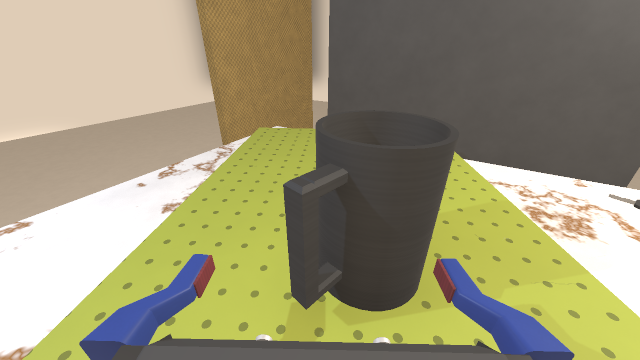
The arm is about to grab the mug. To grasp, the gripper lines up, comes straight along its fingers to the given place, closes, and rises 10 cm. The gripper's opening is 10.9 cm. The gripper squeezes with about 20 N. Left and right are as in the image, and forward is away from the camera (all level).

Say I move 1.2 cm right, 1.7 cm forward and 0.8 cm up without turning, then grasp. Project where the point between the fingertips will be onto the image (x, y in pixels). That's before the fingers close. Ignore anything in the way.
[344, 227]

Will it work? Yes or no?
Yes

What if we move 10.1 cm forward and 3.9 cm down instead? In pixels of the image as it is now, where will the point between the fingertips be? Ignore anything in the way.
[321, 211]

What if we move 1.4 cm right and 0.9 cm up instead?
[353, 250]

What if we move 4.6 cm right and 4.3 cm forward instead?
[394, 212]

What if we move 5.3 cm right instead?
[429, 263]
